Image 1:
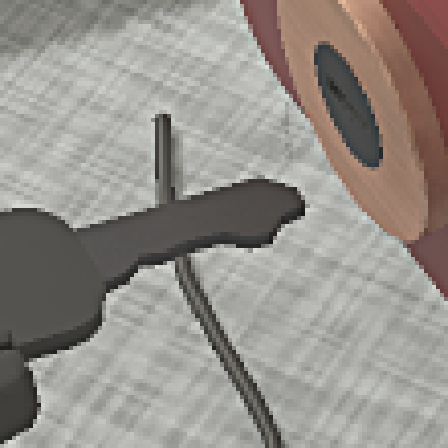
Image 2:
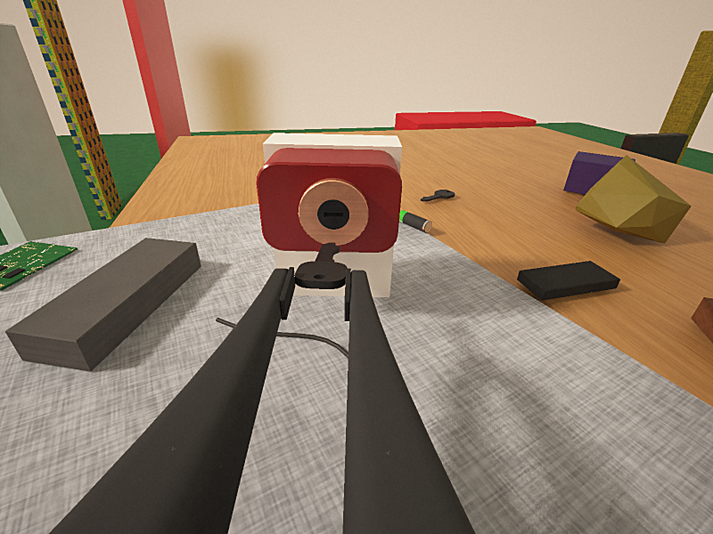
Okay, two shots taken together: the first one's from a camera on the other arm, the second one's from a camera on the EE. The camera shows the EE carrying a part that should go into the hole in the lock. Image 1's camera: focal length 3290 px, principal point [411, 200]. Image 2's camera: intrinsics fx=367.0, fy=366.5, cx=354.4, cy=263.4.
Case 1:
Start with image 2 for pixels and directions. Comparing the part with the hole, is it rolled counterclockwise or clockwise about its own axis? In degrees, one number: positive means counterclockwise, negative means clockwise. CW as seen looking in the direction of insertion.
0

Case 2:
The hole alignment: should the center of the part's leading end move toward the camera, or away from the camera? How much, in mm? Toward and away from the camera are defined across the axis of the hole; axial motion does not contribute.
Toward, 11.7 mm

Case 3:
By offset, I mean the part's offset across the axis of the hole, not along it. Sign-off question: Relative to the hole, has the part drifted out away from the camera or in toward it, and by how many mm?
Out away from the camera, 11.7 mm

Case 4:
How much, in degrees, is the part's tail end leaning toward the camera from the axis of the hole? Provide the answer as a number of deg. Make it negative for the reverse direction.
8

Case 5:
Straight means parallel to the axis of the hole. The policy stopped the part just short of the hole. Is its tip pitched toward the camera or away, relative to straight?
Its tip is pitched away from the camera.
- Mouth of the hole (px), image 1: [347, 105]
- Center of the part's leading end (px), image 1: [301, 201]
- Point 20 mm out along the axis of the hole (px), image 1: [177, 181]
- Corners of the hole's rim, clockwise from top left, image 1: [327, 72], [367, 124], [368, 138], [328, 86]
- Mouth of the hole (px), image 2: [333, 214]
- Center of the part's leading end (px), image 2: [332, 244]
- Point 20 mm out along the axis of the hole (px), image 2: [330, 234]
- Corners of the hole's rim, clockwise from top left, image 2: [323, 212], [343, 212], [343, 217], [323, 216]
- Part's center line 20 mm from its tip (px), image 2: [326, 260]
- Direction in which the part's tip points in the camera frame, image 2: [0.06, -0.37, 0.93]
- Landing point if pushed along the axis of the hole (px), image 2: [333, 238]
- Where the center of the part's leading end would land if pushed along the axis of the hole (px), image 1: [352, 178]

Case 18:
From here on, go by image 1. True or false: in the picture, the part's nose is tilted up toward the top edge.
False

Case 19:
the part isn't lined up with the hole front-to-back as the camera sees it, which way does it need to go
forward, toward the camera

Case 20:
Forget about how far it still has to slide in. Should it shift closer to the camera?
Yes
